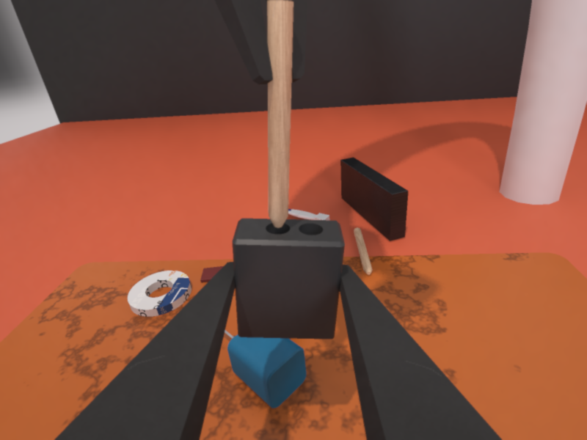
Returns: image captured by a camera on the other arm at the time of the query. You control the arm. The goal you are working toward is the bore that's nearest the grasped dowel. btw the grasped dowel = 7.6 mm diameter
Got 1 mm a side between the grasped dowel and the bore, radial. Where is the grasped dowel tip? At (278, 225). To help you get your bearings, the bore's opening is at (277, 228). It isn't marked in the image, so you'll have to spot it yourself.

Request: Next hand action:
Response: It's lined up and straight, so guide it straight in.
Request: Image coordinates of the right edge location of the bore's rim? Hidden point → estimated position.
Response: (290, 228)
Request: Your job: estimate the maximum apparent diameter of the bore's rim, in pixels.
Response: 24 px
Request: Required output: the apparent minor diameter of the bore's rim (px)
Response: 12 px
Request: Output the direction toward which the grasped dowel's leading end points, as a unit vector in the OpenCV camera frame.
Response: [-0.03, 0.88, 0.47]
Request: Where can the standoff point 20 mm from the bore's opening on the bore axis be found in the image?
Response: (278, 180)
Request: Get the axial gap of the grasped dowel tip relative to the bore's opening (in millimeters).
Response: 1.3 mm
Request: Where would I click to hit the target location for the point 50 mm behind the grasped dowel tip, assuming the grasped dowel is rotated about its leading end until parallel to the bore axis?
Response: (279, 90)
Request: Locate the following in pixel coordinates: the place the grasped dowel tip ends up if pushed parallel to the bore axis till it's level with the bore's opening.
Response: (278, 228)
